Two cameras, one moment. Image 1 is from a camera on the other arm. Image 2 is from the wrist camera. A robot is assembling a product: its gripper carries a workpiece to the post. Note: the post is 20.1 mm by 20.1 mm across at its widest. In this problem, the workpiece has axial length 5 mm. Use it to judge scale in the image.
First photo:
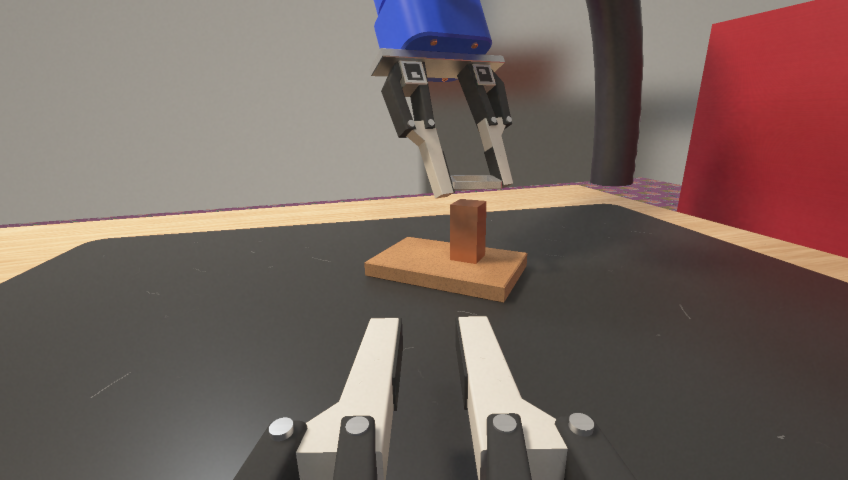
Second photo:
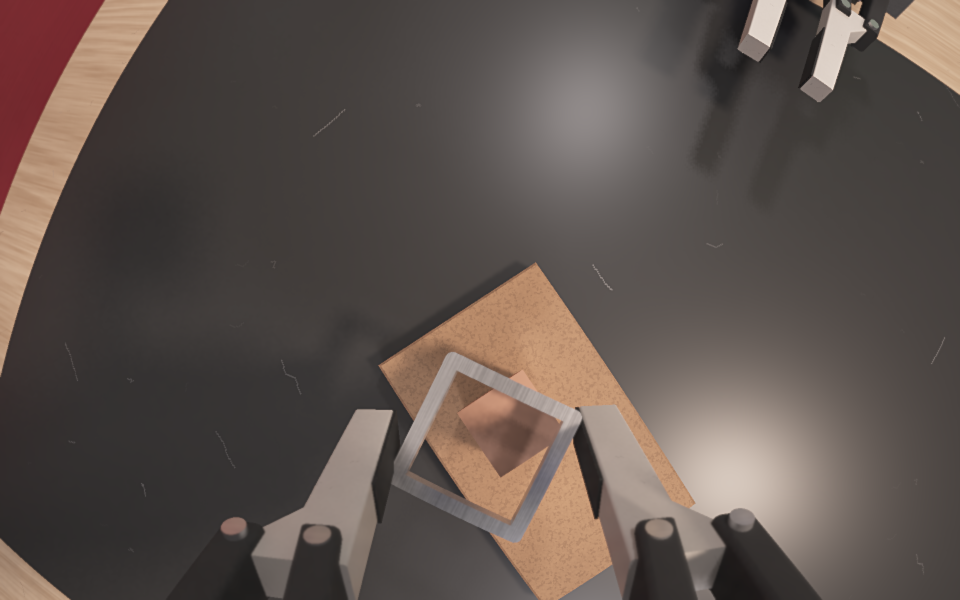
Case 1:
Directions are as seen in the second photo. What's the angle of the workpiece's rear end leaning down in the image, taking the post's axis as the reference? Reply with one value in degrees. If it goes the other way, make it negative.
1

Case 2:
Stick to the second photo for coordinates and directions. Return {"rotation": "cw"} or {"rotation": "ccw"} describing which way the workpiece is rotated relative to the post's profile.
{"rotation": "ccw"}

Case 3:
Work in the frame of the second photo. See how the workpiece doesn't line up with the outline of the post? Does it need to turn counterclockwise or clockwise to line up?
clockwise

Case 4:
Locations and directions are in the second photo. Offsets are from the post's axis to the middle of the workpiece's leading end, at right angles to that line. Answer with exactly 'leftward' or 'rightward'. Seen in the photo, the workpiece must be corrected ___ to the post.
rightward

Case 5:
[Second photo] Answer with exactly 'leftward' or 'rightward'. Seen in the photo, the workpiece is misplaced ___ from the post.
leftward

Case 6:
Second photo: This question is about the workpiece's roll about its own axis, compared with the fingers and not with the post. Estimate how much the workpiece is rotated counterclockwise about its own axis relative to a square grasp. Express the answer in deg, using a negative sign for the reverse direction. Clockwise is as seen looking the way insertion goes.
-27

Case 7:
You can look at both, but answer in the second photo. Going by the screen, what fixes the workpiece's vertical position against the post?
Bring it higher

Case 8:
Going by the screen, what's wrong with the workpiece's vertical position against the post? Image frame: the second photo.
It's low
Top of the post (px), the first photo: (468, 202)
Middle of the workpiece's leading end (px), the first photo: (472, 185)
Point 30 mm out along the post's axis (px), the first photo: (469, 159)
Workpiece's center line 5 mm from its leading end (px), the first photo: (472, 178)
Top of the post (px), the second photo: (511, 424)
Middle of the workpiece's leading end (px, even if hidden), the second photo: (484, 446)
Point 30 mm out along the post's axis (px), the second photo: (518, 434)
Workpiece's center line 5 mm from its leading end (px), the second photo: (483, 449)
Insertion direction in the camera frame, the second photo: [0.01, 0.17, 0.99]
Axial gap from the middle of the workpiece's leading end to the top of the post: 10.9 mm
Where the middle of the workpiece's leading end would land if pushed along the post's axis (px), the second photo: (484, 442)
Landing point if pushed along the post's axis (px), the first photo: (472, 200)

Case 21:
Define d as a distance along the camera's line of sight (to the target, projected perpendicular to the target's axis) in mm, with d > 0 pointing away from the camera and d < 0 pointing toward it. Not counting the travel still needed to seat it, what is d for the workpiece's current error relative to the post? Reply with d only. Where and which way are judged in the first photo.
7.8

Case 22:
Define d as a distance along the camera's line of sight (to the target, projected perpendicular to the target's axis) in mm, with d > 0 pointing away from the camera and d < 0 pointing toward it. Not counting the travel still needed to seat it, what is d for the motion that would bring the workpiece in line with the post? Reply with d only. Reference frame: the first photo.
-7.8
